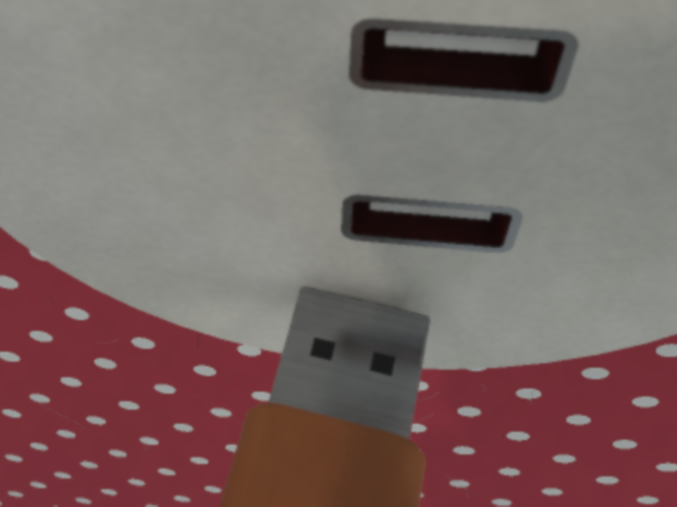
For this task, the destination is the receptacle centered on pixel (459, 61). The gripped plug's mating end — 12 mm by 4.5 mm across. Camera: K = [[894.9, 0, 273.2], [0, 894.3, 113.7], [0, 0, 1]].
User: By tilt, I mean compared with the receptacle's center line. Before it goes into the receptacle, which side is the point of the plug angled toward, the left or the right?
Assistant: It's angled toward the right.

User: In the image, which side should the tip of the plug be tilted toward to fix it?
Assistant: Left

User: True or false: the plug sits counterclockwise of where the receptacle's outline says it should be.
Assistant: False.

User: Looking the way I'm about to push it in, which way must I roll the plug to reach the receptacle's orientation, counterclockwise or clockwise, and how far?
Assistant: Counterclockwise, 2°.

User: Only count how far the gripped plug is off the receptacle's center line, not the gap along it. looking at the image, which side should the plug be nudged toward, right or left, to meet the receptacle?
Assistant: right

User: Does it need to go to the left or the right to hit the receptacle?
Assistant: right

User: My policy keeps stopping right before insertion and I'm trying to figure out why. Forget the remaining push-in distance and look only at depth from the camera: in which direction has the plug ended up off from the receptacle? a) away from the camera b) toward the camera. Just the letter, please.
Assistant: a

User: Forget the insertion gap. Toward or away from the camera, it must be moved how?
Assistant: Toward the camera

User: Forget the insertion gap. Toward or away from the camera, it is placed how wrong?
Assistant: Too far away from the camera
